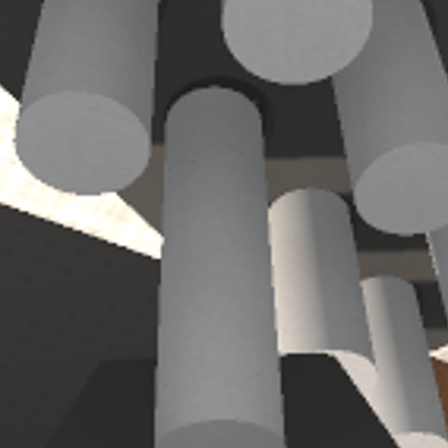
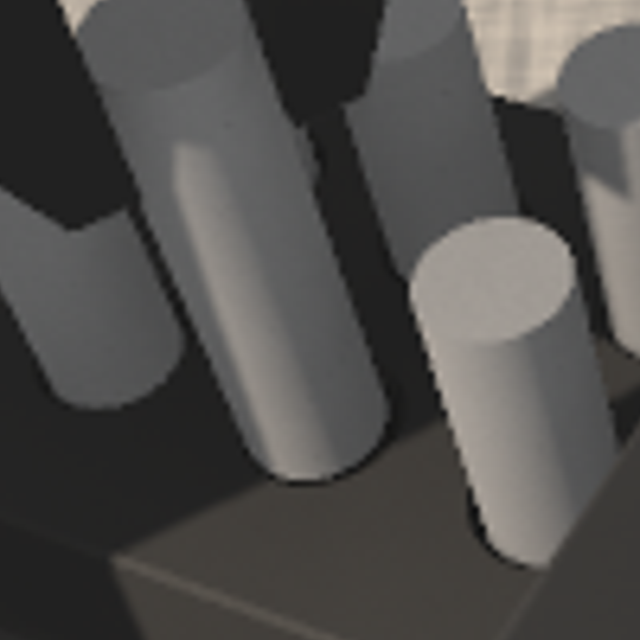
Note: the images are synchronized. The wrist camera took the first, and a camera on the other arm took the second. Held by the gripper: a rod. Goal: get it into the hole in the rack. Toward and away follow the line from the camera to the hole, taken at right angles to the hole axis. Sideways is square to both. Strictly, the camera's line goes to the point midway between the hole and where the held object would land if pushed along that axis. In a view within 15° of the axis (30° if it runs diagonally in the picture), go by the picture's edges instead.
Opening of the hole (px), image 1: [219, 122]
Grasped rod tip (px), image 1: [214, 125]
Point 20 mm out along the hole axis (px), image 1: [221, 210]
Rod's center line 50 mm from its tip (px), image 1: [219, 400]
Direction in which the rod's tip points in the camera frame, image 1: [-0.04, -0.74, 0.67]
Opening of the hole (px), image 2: [323, 418]
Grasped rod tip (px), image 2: [316, 421]
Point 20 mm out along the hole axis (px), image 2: [274, 293]
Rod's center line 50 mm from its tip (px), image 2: [183, 86]
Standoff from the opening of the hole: 0.4 mm
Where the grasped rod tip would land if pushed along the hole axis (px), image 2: [317, 423]
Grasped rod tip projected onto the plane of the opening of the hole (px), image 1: [214, 123]
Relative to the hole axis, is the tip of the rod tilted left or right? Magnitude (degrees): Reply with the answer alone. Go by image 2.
0 degrees
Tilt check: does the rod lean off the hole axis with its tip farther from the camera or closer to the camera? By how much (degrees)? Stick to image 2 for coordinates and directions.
Farther, 2 degrees
